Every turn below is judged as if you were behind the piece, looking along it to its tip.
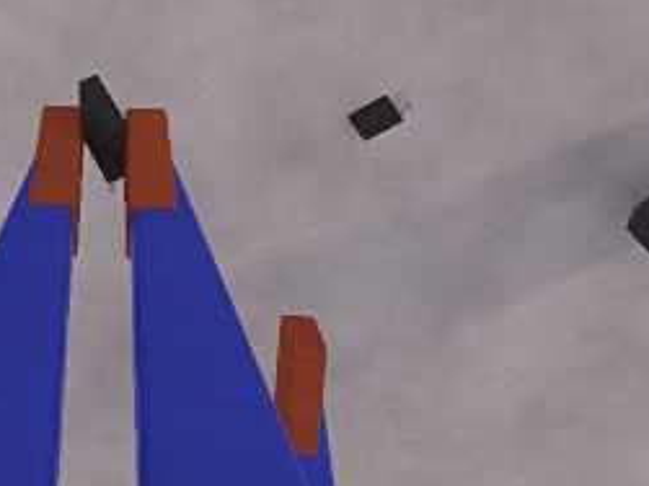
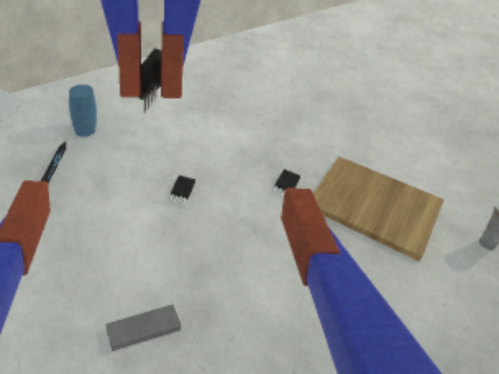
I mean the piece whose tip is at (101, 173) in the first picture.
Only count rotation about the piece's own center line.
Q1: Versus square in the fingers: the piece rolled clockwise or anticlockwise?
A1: Anticlockwise
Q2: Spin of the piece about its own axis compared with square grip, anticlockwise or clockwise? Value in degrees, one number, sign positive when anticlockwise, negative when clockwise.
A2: 27
